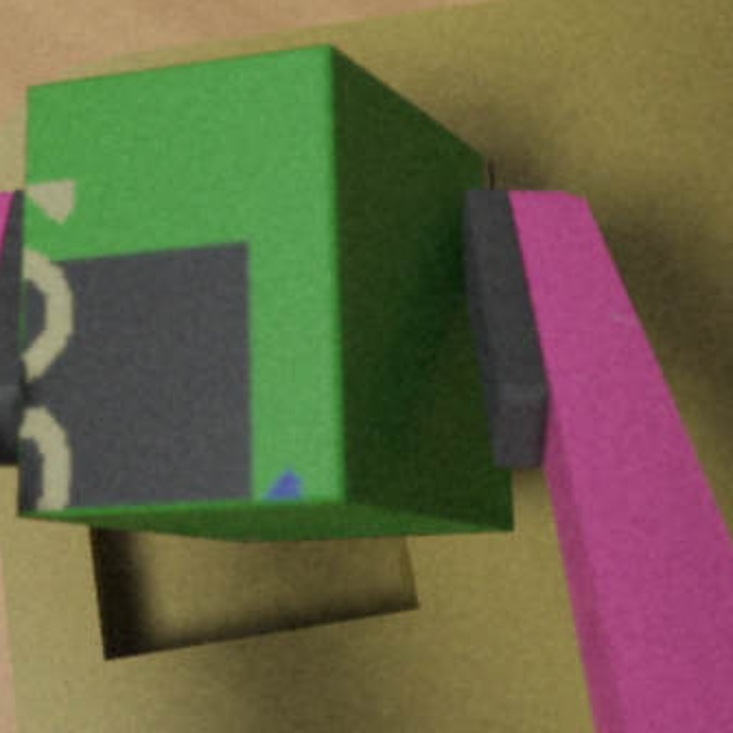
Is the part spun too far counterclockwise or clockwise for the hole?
Clockwise

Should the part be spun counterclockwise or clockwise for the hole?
Counterclockwise

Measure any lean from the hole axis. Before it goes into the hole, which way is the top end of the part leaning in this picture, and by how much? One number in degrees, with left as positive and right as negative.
23°

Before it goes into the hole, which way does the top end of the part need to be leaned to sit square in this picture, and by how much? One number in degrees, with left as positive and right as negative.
-23°

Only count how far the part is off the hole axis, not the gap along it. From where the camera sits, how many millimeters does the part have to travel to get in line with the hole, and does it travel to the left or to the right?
8 mm, to the left

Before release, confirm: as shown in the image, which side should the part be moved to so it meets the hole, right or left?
Left

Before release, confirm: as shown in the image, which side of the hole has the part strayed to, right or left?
Right

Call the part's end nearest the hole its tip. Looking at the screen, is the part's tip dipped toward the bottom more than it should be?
No

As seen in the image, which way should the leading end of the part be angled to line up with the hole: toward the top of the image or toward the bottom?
bottom

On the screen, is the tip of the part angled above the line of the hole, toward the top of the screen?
Yes

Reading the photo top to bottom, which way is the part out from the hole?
Toward the top

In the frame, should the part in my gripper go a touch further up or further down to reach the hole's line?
down
